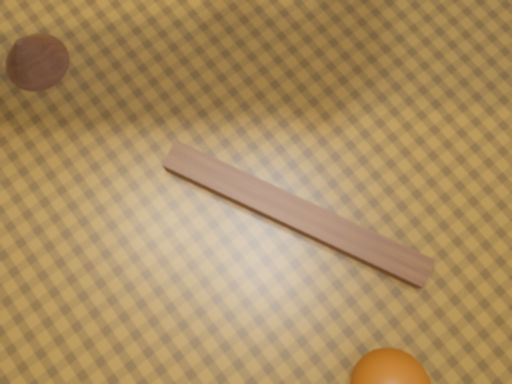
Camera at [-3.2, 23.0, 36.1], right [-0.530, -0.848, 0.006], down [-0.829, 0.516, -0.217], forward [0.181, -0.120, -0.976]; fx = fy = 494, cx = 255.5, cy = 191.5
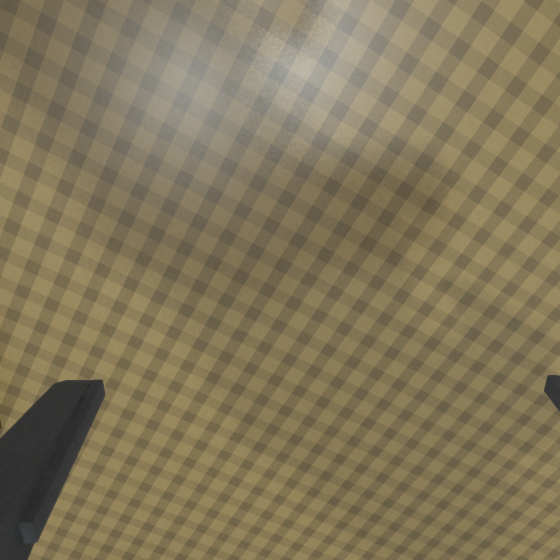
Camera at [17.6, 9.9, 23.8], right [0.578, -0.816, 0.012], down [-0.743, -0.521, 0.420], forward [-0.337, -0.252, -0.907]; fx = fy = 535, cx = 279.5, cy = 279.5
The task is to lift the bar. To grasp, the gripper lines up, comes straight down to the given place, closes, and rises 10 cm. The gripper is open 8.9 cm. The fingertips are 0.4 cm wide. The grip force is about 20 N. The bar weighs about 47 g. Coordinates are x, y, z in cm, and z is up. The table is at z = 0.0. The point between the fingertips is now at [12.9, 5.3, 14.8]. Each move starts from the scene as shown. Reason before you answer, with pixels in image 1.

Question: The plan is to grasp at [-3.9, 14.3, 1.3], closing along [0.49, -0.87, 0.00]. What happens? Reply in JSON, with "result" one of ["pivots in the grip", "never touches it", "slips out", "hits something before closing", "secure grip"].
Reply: Open fingertips: [334, 300] and [388, 189]
Their height above the table: 1.3 cm
Way in: clear.
The fingers overlap it by 0.5 cm from their tips.
Width at the pads: 2.1 cm
Once gripped, the pads press on it head-on.
Weight: about 47 g
Center of mass: [294, 213], 5.2 cm horizontally from the middle of where it's gripped
The pads can hold that.
Answer: {"result": "secure grip"}

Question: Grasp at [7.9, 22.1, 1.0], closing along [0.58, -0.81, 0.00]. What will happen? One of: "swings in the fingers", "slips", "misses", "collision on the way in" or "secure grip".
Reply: Open fingertips: [158, 219] and [207, 111]
Their height above the table: 1.0 cm
Way in: clear.
The fingers overlap it by 0.8 cm from their tips.
Width at the pads: 2.0 cm
Once gripped, the pads press on it head-on.
Weight: about 47 g
Center of mass: [294, 213], 9.0 cm horizontally from the middle of where it's gripped
The pads can hold that.
Answer: secure grip

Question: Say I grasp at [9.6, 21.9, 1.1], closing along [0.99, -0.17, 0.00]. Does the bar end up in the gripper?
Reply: Open fingertips: [154, 91] and [196, 197]
Their height above the table: 1.1 cm
Way in: clear.
The fingers overlap it by 0.7 cm from their tips.
They only catch its edge, so the first finger pushes it aside.
Answer: No

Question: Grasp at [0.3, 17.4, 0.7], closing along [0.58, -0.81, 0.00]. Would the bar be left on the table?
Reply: Open fingertips: [269, 275] and [314, 163]
Their height above the table: 0.7 cm
Way in: clear.
The fingers overlap it by 1.1 cm from their tips.
Width at the pads: 2.1 cm
Once gripped, the pads press on it head-on.
Weight: about 47 g
Center of mass: [294, 213], 0.0 cm horizontally from the middle of where it's gripped
The pads can hold that.
Answer: No
